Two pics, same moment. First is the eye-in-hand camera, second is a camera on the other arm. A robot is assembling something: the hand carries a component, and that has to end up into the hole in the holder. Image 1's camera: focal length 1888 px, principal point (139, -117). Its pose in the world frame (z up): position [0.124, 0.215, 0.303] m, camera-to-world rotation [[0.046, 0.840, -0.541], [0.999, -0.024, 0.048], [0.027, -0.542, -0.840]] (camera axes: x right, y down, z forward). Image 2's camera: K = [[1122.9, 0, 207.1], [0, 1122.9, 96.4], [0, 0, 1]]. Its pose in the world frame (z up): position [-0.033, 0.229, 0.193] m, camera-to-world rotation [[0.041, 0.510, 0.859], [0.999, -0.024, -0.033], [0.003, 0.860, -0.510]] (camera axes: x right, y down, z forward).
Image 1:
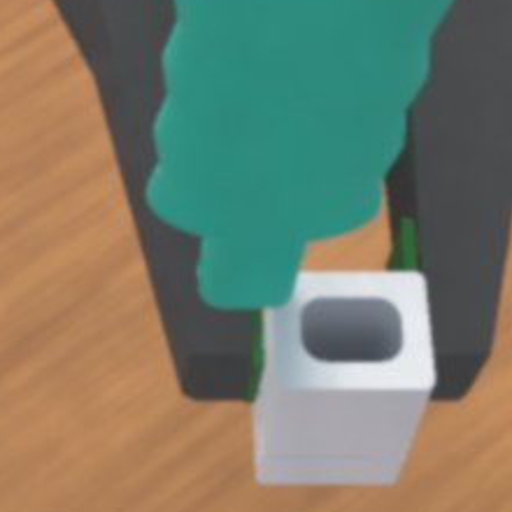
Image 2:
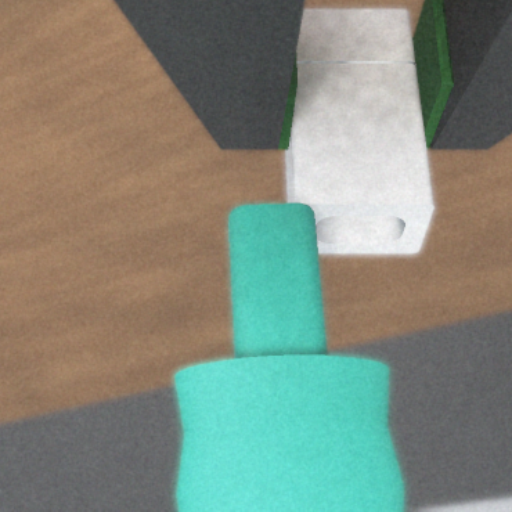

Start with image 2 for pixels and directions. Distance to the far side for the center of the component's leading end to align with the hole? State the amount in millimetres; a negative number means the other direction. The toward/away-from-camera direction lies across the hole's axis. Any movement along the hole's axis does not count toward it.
5.0

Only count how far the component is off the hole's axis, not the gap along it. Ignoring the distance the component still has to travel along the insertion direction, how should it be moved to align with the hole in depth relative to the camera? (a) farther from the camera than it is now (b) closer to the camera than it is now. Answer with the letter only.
a

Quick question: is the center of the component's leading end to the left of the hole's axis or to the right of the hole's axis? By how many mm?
8.4 mm left
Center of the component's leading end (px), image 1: (245, 280)
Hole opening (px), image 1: (351, 329)
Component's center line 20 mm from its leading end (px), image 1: (271, 169)
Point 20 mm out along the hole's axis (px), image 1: (381, 223)
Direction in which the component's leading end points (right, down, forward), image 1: [-0.06, 0.60, 0.80]
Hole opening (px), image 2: (359, 230)
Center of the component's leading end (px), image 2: (270, 216)
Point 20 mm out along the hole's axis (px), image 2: (376, 432)
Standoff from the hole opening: 0.7 mm
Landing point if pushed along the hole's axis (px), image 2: (270, 210)
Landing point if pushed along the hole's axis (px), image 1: (244, 284)
